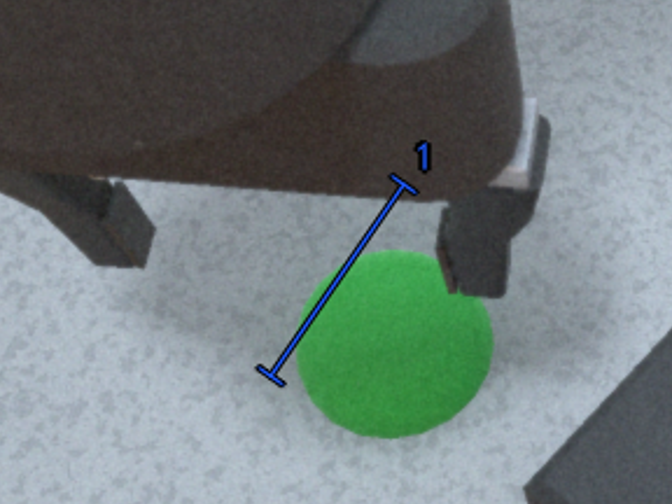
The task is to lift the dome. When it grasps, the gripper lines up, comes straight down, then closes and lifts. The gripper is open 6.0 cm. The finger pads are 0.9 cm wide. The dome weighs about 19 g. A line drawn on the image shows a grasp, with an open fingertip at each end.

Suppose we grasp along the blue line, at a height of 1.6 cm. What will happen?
It slips out as the fingers close.
